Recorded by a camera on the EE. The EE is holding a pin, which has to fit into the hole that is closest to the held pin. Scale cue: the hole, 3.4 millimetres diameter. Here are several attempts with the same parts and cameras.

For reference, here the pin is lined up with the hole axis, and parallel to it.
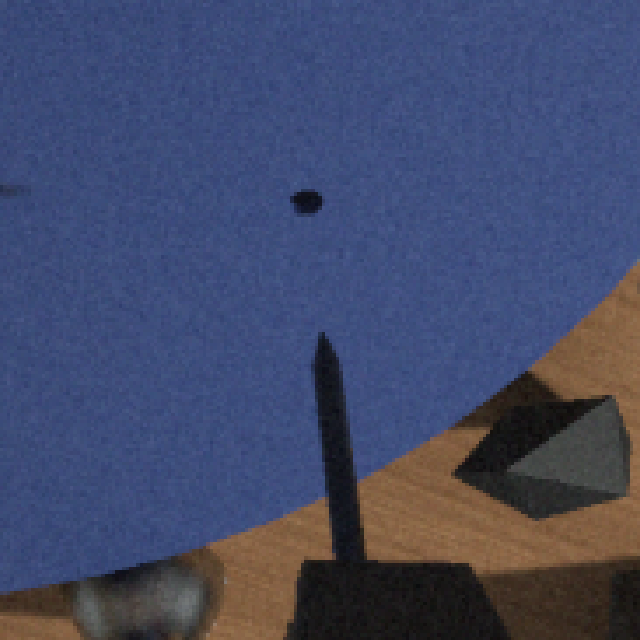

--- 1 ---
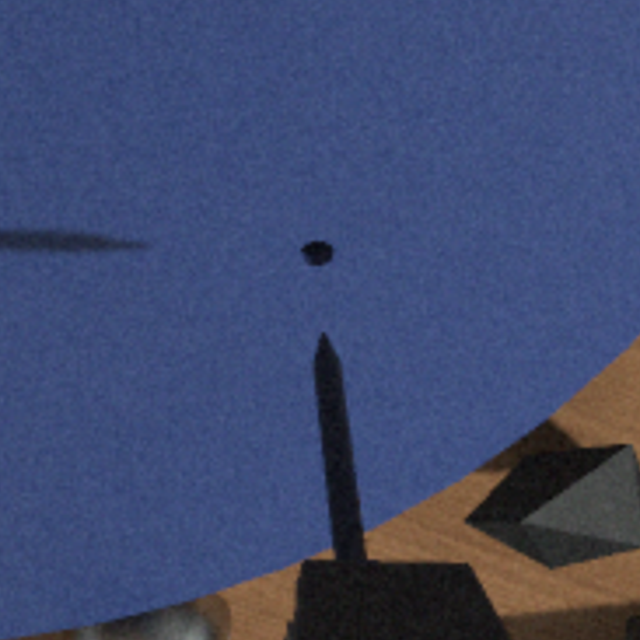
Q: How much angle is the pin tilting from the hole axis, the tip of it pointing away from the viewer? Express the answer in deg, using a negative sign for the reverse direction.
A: 0
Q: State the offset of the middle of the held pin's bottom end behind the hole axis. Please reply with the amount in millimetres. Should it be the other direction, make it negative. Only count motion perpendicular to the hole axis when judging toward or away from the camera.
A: -0.1
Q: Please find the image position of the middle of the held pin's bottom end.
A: (323,332)
